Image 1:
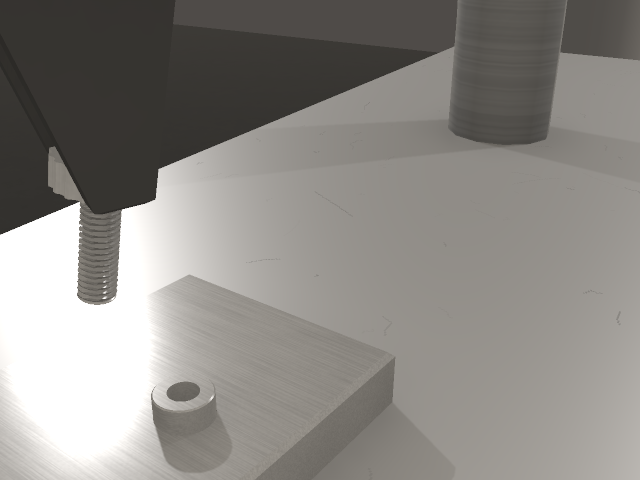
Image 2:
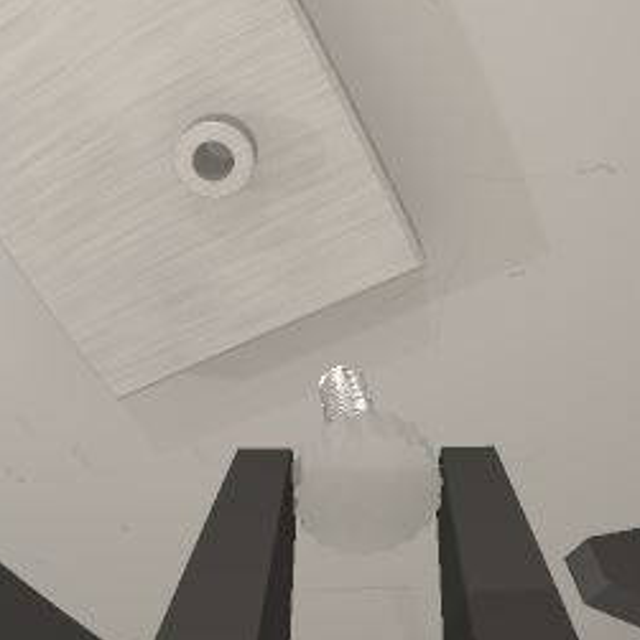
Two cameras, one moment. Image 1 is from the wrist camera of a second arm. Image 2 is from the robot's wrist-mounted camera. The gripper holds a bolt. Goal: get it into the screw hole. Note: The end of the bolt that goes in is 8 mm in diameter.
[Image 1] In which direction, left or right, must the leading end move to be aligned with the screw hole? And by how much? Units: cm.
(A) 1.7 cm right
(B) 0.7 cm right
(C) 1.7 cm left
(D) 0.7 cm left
A
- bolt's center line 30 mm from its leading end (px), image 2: [369, 497]
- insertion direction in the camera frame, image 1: [-0.01, 0.91, 0.42]
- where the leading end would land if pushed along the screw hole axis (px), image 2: [337, 259]
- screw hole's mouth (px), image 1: [183, 391]
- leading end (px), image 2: [342, 386]
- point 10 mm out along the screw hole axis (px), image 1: [180, 360]
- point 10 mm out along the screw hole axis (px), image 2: [205, 175]
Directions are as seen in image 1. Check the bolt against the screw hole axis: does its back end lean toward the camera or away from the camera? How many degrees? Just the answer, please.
toward, 3°
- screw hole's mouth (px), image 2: [212, 161]
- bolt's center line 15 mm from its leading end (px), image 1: [100, 229]
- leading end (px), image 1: [96, 295]
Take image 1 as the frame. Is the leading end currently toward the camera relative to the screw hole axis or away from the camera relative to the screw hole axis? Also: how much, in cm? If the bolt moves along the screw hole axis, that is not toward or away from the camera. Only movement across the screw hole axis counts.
toward, 3.1 cm
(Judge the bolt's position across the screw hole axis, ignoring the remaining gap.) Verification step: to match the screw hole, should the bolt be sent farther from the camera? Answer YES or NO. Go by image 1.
YES
